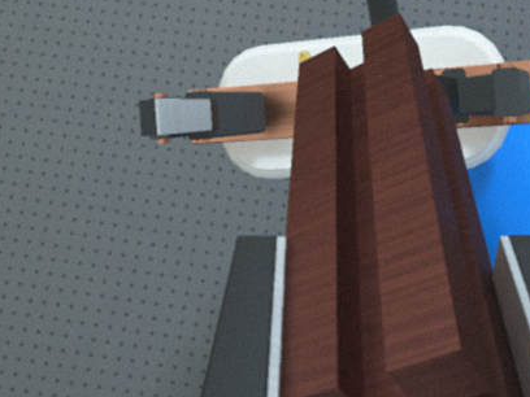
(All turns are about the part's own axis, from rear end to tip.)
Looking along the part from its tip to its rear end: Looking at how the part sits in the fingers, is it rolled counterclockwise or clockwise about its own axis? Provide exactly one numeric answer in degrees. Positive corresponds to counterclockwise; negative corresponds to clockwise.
-30
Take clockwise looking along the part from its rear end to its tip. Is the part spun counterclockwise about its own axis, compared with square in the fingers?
Yes
